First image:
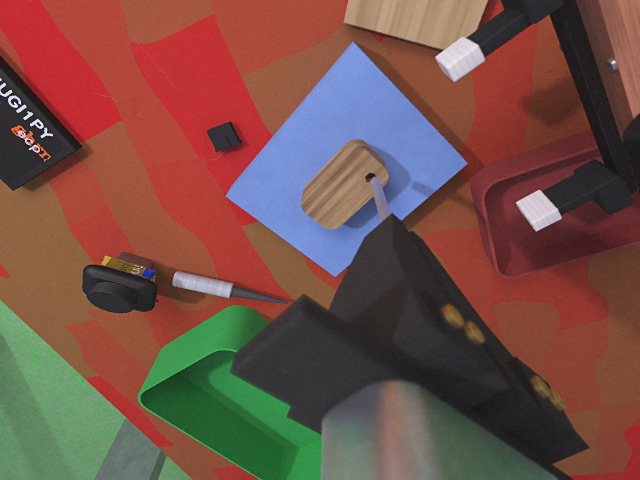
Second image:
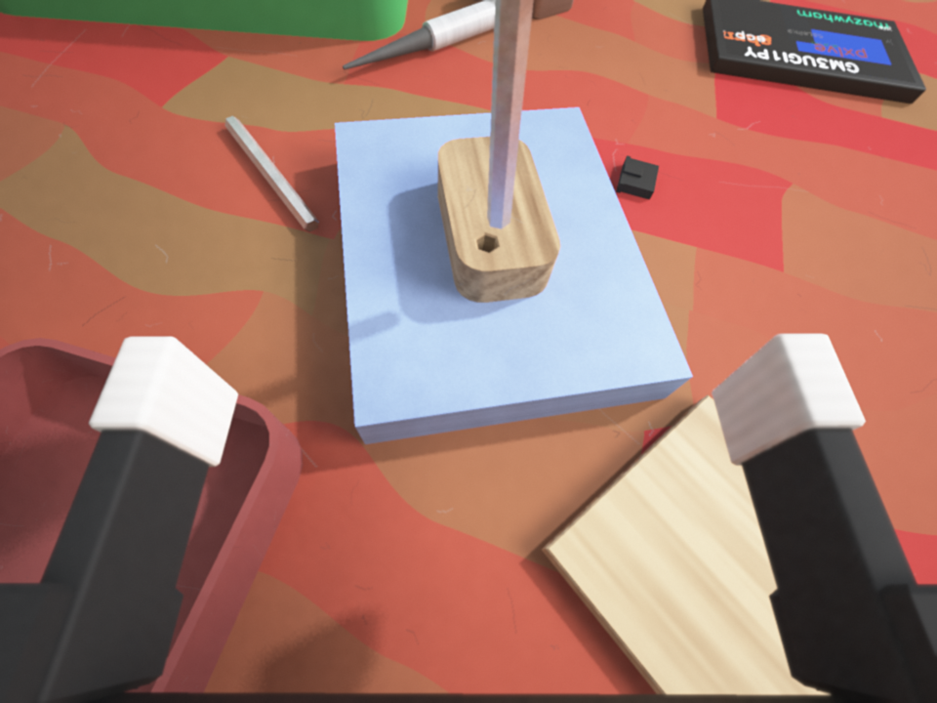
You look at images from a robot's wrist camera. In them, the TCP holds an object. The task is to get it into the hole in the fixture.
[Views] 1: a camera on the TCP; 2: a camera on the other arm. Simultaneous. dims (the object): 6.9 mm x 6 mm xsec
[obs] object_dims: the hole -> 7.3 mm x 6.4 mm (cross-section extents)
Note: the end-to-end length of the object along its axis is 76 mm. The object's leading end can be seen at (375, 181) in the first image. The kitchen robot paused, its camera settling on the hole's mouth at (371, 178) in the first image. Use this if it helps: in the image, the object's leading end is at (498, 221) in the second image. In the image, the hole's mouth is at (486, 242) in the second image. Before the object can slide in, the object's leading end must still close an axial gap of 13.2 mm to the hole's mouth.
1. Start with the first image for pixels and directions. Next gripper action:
Tilt the object's tail end 3 degrees toward the camera, pivoting on its tip. Turn it 4 degrees clockwise, as seen from its tail end. Move the object 2.0 mm left and 3.1 mm away from the camera. Then push it straight in.
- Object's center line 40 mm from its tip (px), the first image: (385, 215)
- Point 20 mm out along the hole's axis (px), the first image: (373, 191)
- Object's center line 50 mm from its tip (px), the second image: (511, 38)
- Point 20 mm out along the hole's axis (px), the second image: (493, 195)
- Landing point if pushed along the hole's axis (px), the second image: (493, 250)
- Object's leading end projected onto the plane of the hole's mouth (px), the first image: (373, 173)
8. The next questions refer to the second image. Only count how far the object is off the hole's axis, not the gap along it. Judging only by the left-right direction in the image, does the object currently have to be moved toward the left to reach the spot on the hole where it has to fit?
Yes
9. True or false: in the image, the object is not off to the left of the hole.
True
